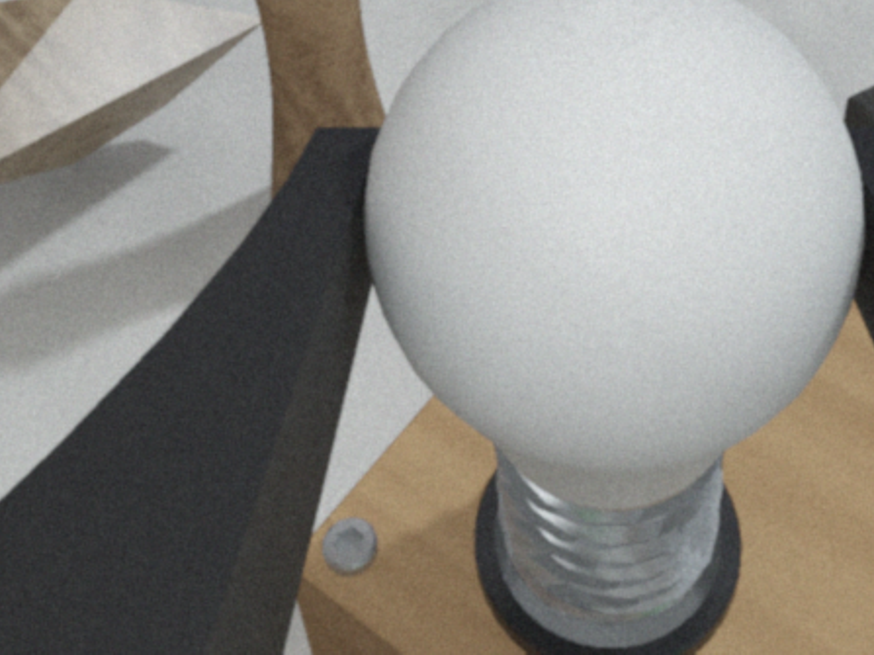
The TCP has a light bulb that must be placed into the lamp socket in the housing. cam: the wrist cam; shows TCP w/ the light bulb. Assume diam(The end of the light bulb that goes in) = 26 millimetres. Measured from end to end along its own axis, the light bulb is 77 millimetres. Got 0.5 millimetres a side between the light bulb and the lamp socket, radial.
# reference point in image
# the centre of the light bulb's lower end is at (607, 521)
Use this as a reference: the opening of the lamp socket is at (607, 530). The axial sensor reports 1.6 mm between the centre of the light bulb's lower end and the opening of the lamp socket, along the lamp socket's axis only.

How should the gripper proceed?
It's lined up and straight, so guide it straight in.
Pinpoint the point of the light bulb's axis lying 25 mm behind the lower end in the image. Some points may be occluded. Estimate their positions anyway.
(609, 398)
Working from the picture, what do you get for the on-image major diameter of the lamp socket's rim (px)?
227
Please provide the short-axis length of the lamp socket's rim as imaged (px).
216
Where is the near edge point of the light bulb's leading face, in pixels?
(604, 622)
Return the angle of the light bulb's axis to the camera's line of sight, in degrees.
29
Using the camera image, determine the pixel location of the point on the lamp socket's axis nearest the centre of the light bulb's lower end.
(607, 523)
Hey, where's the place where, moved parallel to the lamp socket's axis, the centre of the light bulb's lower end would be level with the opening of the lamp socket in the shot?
(607, 527)
